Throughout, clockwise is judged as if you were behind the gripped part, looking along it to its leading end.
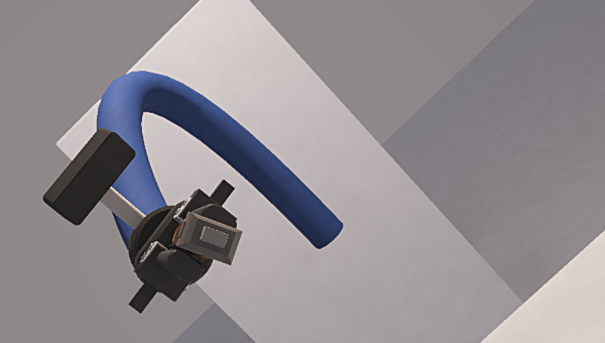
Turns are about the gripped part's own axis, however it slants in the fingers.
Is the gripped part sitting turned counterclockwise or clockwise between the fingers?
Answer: clockwise
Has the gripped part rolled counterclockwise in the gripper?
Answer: no
